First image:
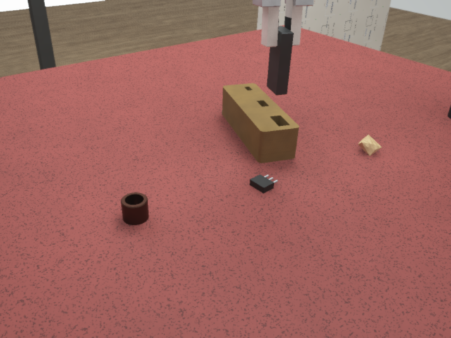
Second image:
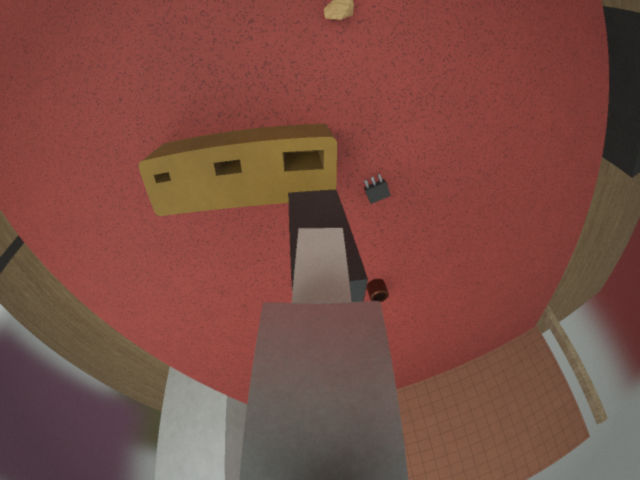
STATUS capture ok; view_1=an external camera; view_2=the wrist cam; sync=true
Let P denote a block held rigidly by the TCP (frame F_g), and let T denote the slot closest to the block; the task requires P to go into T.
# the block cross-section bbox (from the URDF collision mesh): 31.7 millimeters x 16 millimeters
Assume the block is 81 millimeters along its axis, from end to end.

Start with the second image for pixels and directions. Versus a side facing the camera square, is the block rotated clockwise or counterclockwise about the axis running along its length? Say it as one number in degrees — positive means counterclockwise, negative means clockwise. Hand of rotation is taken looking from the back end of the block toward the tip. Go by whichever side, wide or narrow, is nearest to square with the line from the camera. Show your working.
Across its tip, its midline runs from (290, 202) to (334, 199)
Square to the camera, that would run from (290, 204) to (334, 196)
So it's rolled about 7° clockwise
=> -7

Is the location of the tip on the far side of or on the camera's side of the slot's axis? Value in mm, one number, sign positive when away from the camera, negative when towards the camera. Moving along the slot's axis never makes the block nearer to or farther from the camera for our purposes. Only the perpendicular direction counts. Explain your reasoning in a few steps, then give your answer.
The second image: tip at (312, 200), slot at (303, 160)
The first image: tip at (276, 90), slot at (279, 120)
Let g be the gap along the axis, d the offset away from the second image's camera, and s the offset to the right in the second image
s ≈ 2.0 mm
In the second image it looks 27.3 mm out along the axis: 0.36 g + 0.93 d - 0.01 s = 27.3
In the first image it looks 39.3 mm out along the axis: 0.91 g - 0.23 d - 0.35 s = 39.3
Solving: g = 46.8 mm, d = 11.3 mm
=> 11.3

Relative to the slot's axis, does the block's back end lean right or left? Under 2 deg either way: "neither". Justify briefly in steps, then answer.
Tip at (312, 200)
30 mm back along its center line: (317, 226)
If it were straight, that would be at (317, 226)
The difference has a component of 0.4 px right
At about 1.74 px/mm, that's 0.4 / 1.74 = 0.2 mm
Its back end leans asin(0.2 / 30) = 0° that way
=> neither
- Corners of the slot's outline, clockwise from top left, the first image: (269, 116), (280, 115), (290, 125), (278, 126)
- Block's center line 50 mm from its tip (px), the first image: (280, 54)
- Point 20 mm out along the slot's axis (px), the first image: (281, 107)
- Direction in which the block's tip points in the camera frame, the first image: [-0.03, 0.85, 0.53]
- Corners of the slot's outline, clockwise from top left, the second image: (282, 152), (323, 149), (324, 169), (284, 171)
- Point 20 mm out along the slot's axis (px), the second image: (305, 170)
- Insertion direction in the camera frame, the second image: [-0.11, -0.62, 0.78]
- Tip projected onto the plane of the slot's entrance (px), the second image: (308, 172)
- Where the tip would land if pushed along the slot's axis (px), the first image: (273, 122)

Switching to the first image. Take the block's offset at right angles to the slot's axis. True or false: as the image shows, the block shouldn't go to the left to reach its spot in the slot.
True

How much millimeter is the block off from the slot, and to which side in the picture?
8.5 mm to the left

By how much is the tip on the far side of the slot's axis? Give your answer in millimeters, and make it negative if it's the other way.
-7.7

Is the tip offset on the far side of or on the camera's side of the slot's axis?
Camera's side
